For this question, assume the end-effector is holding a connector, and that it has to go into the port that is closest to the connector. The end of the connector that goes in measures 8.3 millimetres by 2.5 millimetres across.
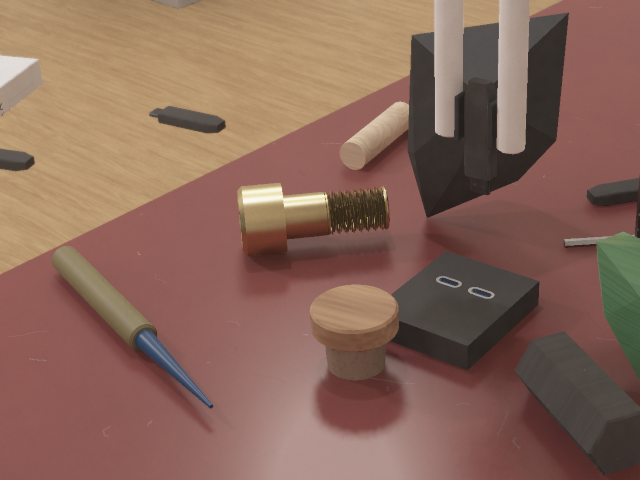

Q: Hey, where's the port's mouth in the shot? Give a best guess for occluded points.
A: [481, 292]
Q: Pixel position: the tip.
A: [480, 192]
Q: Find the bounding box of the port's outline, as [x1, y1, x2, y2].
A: [471, 288, 491, 297]
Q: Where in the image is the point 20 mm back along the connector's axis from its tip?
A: [480, 143]
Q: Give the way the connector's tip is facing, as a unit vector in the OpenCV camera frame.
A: [0.06, 0.89, 0.46]
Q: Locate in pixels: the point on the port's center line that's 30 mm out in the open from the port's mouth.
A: [482, 227]
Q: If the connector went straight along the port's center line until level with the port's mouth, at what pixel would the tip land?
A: [478, 296]
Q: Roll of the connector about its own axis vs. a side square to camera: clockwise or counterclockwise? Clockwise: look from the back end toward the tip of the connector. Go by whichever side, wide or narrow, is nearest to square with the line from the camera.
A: Clockwise
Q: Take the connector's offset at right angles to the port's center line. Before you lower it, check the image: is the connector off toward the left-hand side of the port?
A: Yes
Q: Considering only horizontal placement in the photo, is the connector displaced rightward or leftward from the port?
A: It's displaced leftward.
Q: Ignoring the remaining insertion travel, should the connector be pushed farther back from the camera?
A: Yes.
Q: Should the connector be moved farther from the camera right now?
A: Yes
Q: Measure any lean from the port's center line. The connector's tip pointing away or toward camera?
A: toward
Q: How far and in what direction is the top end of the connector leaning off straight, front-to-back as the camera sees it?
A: 3° away from the camera
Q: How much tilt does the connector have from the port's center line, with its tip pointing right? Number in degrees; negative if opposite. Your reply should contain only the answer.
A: +1
